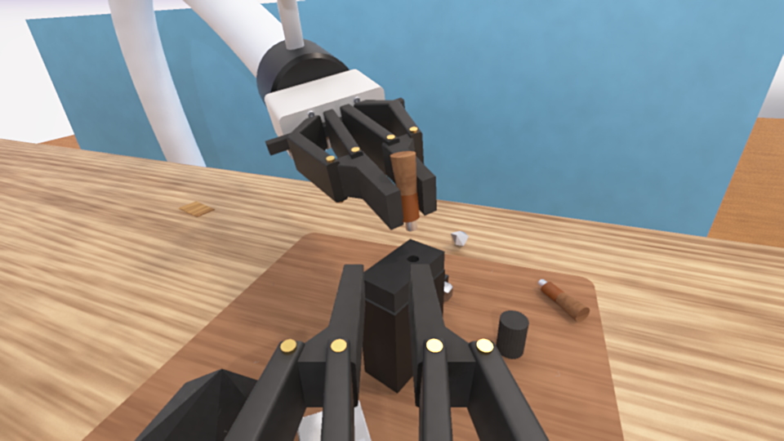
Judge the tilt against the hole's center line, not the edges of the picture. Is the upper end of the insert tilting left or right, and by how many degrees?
Left, 6 degrees

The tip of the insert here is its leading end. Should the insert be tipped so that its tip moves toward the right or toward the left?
Its tip should move toward the left.

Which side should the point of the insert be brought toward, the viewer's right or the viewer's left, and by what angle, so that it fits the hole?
The viewer's left, 6°

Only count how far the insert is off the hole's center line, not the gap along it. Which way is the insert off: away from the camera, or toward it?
toward

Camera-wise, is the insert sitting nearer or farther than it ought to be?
nearer

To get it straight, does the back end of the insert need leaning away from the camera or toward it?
Toward the camera
